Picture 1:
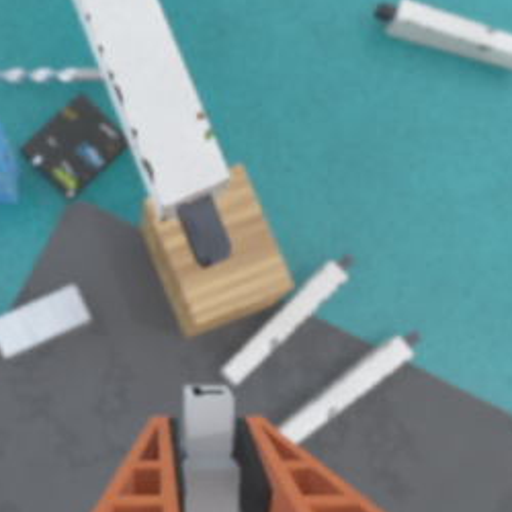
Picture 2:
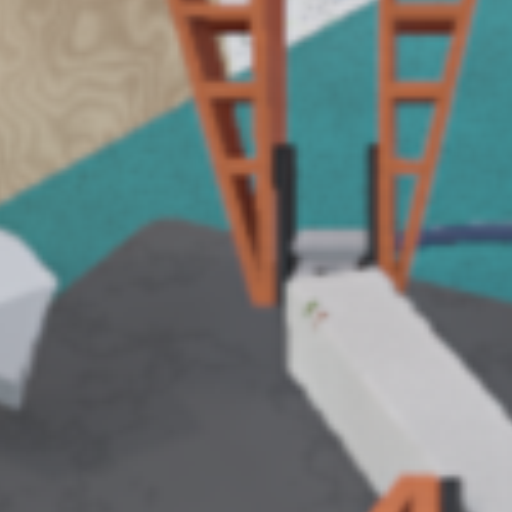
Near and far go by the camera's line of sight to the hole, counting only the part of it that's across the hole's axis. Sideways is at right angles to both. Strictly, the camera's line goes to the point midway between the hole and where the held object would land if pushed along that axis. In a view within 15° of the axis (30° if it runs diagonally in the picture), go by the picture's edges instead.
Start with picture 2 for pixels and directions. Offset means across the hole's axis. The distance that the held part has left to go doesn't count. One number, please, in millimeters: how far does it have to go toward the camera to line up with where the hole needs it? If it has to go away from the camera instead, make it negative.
-9 mm

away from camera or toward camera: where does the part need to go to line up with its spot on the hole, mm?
away from camera, 9 mm

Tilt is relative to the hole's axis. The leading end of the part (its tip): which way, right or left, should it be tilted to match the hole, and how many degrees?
Right, 25°

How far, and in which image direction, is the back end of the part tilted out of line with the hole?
25° to the right

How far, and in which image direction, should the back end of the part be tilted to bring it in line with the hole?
25° to the left
